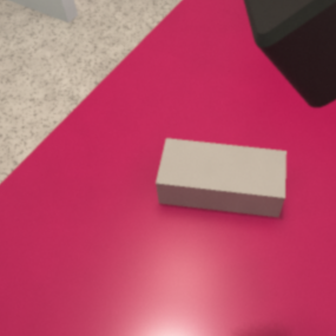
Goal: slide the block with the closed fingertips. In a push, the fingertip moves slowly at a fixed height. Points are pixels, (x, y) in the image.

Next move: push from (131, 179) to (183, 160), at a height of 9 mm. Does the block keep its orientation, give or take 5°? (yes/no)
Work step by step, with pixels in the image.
In the image, it goes mostly right.
The center of mass is at (221, 177).
The push's line passes above the center of mass.
Pushing right, above the center of mass, turns it clockwise.
Answer: no
